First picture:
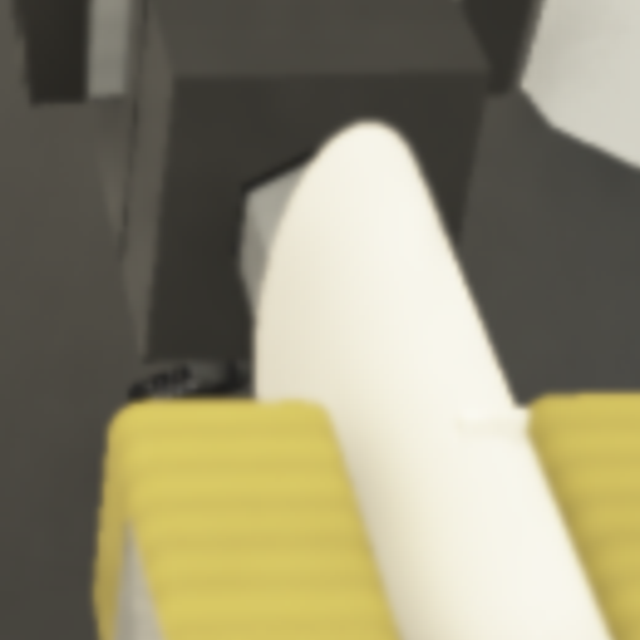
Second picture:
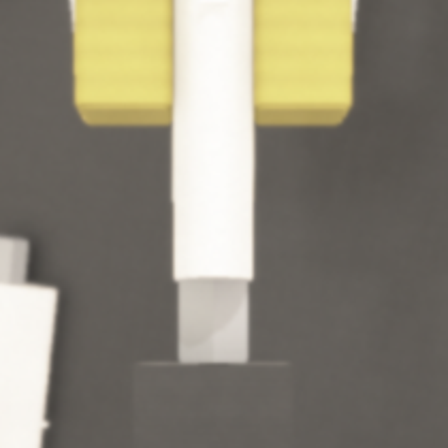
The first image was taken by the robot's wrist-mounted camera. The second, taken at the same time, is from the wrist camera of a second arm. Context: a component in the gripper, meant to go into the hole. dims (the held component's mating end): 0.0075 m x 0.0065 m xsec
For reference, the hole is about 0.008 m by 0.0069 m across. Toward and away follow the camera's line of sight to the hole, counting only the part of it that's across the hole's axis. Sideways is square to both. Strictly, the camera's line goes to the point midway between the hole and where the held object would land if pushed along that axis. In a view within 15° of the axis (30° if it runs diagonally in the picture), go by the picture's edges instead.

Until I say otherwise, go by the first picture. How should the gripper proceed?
It's lined up and straight, so guide it straight in.
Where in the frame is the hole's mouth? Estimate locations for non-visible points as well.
(310,222)
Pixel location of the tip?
(310,224)
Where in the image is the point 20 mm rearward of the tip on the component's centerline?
(390,462)
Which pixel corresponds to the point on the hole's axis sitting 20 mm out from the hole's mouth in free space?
(390,460)
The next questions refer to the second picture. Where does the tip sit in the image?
(213,362)
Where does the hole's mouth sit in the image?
(213,363)
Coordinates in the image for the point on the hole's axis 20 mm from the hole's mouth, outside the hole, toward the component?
(213,153)
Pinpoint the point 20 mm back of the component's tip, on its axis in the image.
(213,152)
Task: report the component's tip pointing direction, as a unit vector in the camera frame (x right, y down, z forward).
[0.00, 1.00, 0.08]
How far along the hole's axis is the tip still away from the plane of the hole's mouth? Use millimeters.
0.1 mm
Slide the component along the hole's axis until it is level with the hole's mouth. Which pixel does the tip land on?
(213,363)
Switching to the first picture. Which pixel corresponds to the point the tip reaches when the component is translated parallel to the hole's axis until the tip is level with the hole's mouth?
(310,222)
